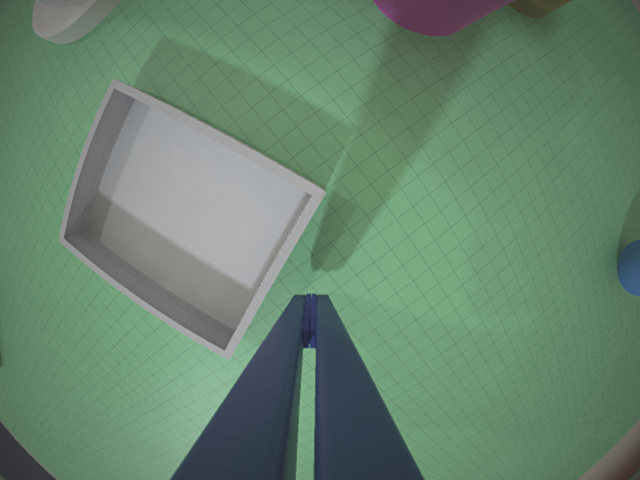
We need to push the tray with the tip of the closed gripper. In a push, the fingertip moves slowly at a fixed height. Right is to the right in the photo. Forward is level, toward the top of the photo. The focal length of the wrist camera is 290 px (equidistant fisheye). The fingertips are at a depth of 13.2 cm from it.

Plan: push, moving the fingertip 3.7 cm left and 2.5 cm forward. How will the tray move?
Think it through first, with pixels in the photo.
The push goes from [311, 301] to [228, 249].
In the photo, it goes mostly left.
The center of mass is at [173, 214]. Projected to the push's height, it's at [169, 215].
The push's line passes through the center of mass.
Pushing left, through the center of mass, slides it with almost no turn.
Answer: It slides along with almost no turn.

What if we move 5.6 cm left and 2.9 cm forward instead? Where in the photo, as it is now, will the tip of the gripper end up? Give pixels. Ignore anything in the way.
[190, 240]

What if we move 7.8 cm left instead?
[159, 295]
